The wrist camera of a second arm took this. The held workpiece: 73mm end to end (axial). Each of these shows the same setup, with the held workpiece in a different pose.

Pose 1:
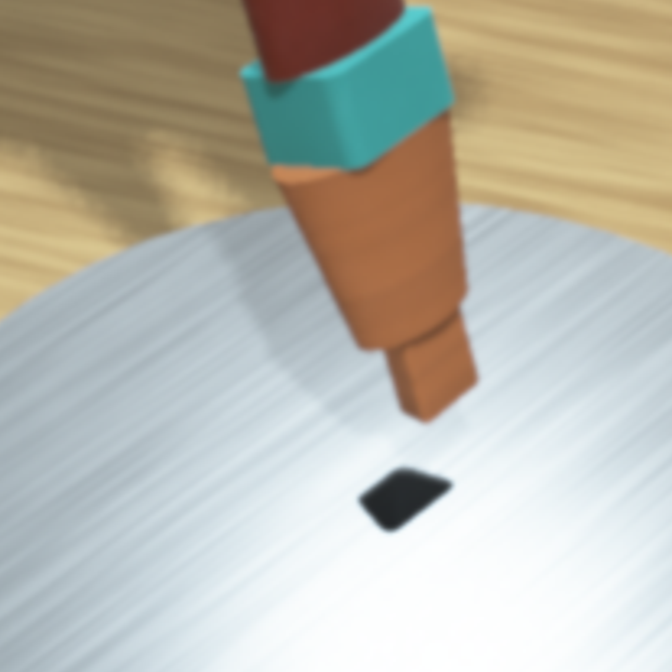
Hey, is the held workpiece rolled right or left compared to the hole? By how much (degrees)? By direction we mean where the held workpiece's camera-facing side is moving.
right, 3 degrees
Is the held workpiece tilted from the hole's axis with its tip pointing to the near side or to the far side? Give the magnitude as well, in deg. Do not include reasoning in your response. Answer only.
near side, 13 degrees
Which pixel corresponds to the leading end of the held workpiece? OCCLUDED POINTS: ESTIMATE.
[436, 401]

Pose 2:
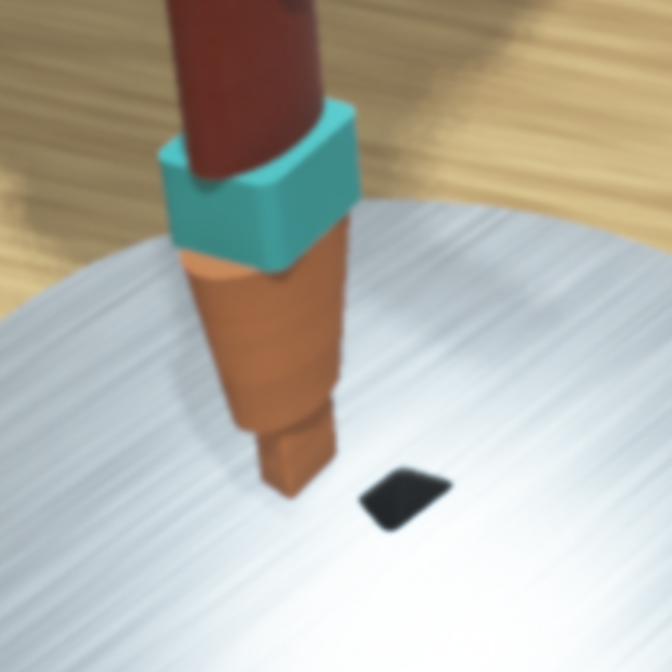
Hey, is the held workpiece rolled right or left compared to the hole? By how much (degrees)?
right, 10 degrees
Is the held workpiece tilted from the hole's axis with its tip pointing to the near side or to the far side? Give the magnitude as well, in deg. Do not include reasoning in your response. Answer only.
near side, 5 degrees
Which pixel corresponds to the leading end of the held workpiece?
[295, 471]

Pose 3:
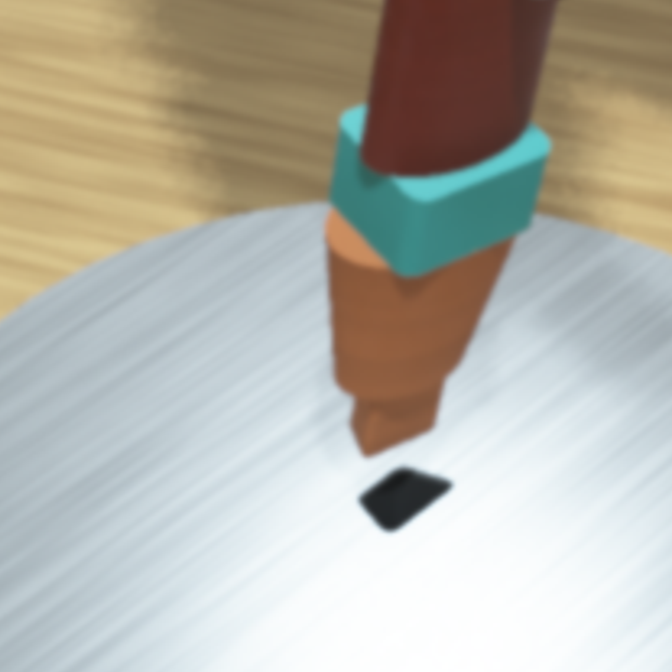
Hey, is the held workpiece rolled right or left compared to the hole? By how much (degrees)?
left, 12 degrees
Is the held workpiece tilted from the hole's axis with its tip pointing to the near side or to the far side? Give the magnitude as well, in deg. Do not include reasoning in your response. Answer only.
far side, 6 degrees
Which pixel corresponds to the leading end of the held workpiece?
[386, 429]

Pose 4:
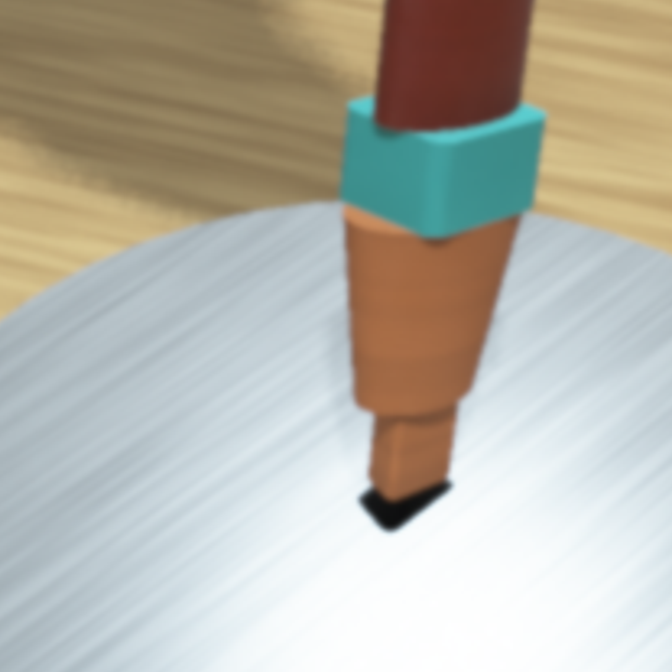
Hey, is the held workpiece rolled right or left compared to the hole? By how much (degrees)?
left, 3 degrees
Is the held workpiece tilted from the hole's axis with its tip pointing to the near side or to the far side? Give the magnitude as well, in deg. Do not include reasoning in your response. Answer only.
near side, 16 degrees
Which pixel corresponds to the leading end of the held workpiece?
[403, 480]

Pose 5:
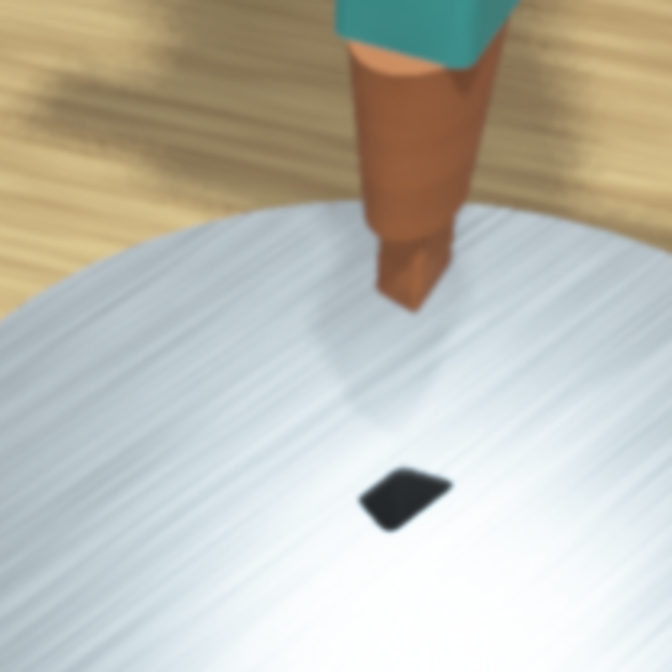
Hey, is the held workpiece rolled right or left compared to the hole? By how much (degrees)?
right, 18 degrees
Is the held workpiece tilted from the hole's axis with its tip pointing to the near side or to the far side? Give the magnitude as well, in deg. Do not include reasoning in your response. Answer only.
0 degrees
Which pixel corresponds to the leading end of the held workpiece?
[410, 281]

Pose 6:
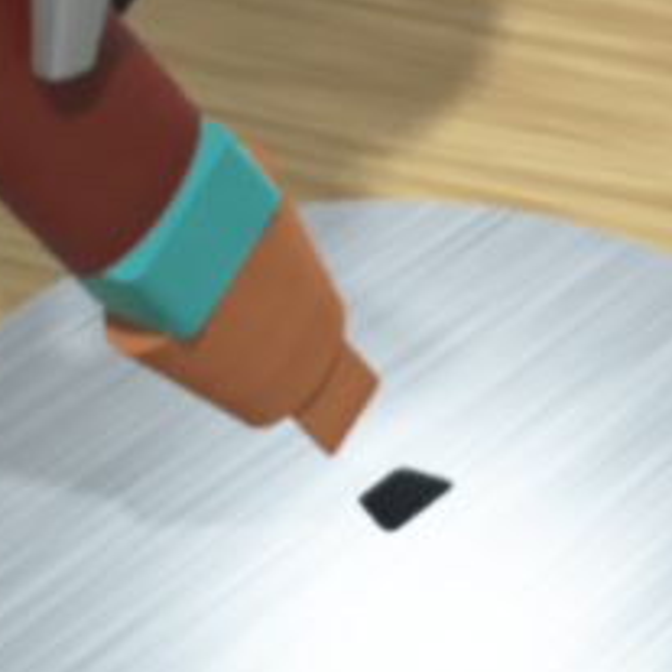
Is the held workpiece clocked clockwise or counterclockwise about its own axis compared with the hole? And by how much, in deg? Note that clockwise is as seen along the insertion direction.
counterclockwise, 2 degrees
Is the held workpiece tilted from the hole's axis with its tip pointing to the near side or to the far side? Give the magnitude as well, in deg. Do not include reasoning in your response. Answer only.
far side, 17 degrees
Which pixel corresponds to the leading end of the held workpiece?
[340, 412]

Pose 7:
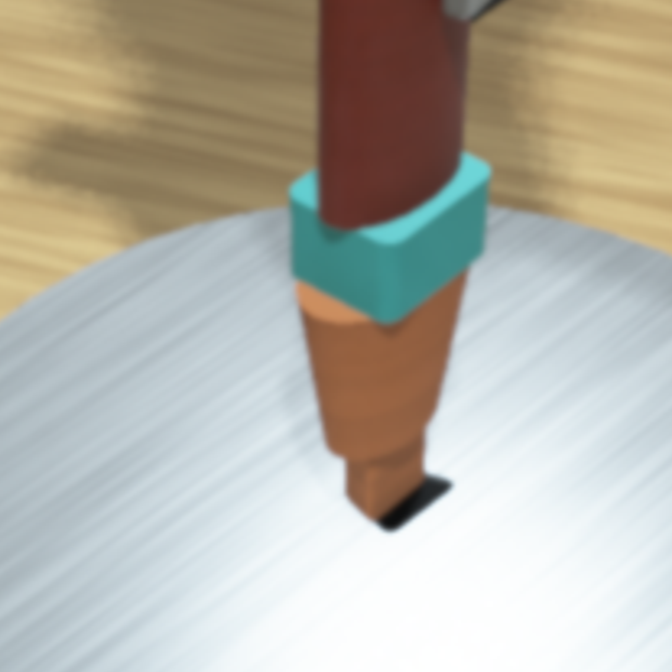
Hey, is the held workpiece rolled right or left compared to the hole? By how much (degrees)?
right, 2 degrees
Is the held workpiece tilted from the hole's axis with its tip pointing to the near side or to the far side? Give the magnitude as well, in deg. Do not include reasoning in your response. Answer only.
0 degrees
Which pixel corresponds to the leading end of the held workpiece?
[379, 491]
